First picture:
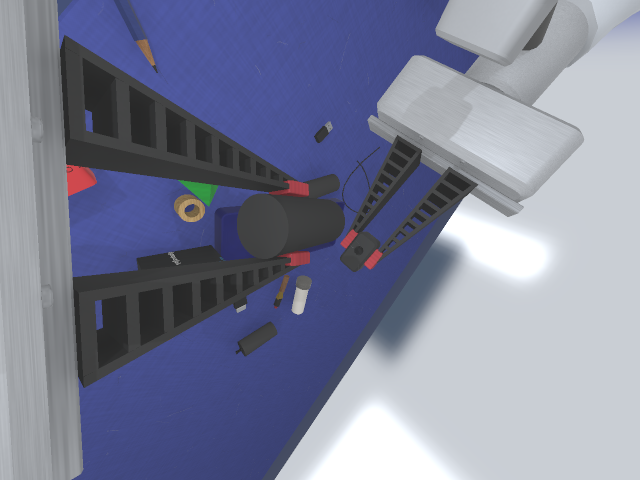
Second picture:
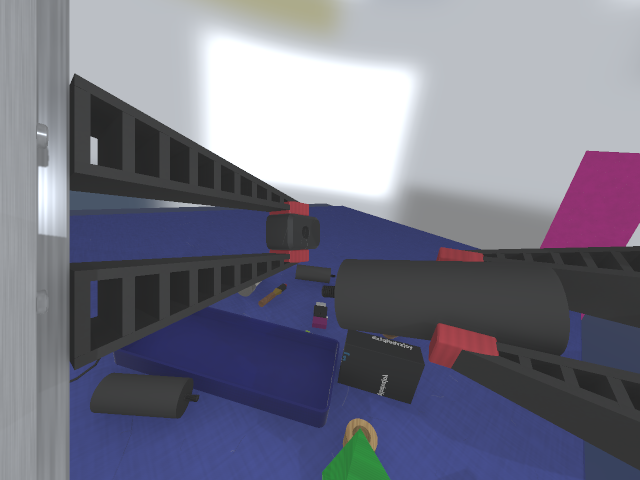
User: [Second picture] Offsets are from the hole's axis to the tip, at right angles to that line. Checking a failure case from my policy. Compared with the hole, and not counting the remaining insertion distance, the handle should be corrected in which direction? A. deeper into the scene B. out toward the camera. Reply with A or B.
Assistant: A

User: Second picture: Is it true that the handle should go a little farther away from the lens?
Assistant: Yes

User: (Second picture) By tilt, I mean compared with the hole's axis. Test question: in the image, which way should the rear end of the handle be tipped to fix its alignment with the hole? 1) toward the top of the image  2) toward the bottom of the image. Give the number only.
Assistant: 2

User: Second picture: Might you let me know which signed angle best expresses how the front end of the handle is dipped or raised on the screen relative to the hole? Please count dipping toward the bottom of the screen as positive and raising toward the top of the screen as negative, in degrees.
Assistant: +1.7°

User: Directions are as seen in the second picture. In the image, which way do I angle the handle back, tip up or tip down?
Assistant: Tip up

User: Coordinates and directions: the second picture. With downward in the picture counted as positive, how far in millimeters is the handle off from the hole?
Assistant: +30.2 mm

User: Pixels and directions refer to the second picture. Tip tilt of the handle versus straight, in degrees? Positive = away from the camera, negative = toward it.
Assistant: -3.8°
